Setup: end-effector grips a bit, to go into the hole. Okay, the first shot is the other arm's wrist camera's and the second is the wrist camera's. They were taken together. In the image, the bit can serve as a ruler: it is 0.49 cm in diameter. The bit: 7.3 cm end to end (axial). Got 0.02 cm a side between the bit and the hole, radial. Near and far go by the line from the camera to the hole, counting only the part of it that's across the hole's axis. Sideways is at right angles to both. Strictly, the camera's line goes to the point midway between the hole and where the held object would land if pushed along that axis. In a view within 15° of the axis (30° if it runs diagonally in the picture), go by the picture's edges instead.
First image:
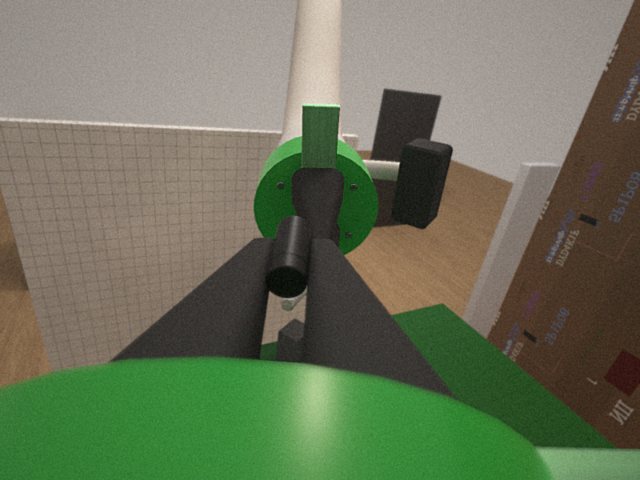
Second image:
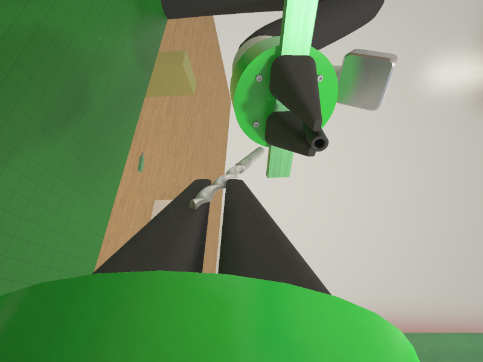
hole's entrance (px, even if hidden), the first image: (294, 230)
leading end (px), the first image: (287, 305)
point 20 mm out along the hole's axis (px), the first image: (298, 200)
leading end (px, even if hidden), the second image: (260, 151)
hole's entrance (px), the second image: (319, 144)
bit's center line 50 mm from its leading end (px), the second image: (223, 181)
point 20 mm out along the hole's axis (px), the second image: (329, 163)
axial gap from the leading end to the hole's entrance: 3.1 mm
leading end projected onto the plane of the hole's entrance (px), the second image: (260, 148)
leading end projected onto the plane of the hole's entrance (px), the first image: (286, 311)
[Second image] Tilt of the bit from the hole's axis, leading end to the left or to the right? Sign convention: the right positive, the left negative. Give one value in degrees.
13
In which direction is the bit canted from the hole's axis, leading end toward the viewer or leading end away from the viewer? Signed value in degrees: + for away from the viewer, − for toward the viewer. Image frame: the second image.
21
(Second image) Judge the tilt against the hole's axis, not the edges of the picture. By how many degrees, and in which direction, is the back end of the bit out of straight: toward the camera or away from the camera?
21°, toward the camera
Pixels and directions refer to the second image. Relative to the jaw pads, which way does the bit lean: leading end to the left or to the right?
right
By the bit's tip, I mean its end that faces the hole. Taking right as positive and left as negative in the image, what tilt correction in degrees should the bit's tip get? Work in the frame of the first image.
16°
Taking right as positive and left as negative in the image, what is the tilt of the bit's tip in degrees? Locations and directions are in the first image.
-16°
